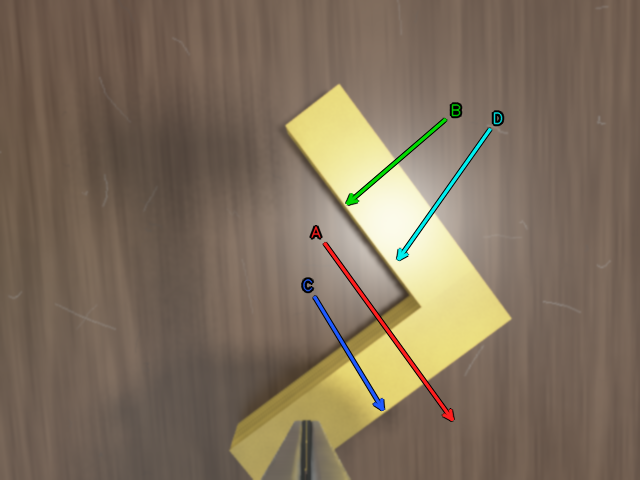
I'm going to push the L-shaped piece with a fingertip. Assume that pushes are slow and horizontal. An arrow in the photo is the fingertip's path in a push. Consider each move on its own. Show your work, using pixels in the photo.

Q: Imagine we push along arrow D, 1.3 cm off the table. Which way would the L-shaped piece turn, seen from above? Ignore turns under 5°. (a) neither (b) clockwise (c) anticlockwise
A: Center of mass: (370, 301)
Path: (489, 129) to (398, 258)
Looking along the push, its line passes 0.1 cm right of the center of mass.
That leaves almost no lever to turn it.
Answer: a

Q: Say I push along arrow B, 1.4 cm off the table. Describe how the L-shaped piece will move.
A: Center of mass: (370, 301)
Path: (444, 119) to (348, 203)
Looking along the push, its line passes 4.0 cm right of the center of mass.
Pushing on the right turns it counterclockwise.
Answer: It slides, and turns counterclockwise by about 15° (seen from above).

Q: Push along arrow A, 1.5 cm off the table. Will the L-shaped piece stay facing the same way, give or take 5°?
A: Center of mass: (370, 301)
Path: (325, 243) to (451, 419)
Looking along the push, its line passes 0.1 cm right of the center of mass.
That leaves almost no lever to turn it.
Answer: Yes.
